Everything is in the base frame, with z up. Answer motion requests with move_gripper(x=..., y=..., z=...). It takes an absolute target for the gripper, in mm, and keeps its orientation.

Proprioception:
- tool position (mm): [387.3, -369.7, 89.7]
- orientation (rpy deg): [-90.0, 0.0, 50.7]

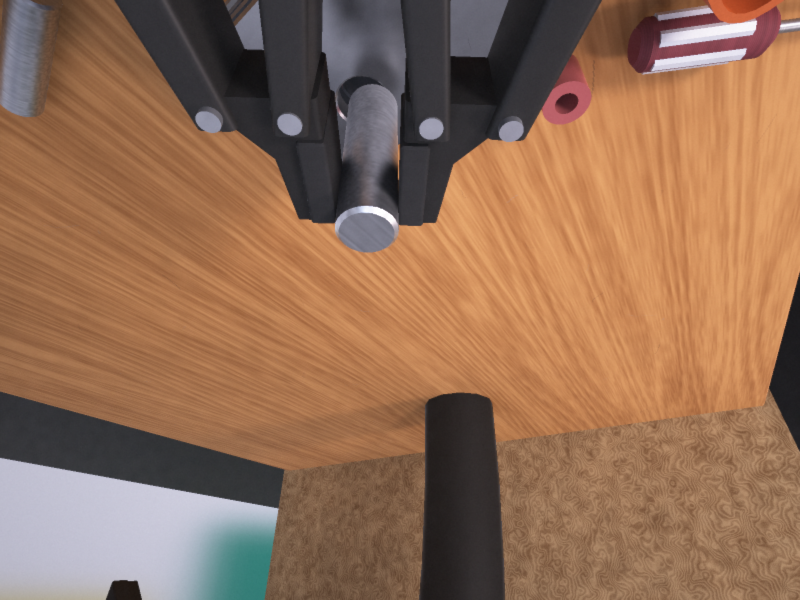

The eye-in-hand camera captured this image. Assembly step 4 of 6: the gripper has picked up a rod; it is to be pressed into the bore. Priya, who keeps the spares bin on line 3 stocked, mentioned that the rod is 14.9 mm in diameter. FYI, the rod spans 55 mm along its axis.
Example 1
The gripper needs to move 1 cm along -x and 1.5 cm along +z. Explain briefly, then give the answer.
Now at [387.3, -369.7, 89.7]
Move by [-10.0, 0.0, 15.0]
x: 387.3 - 10.0 = 377.3
y: -369.7 + 0.0 = -369.7
z: 89.7 + 15.0 = 104.7
So: move_gripper(x=377.3, y=-369.7, z=104.7)
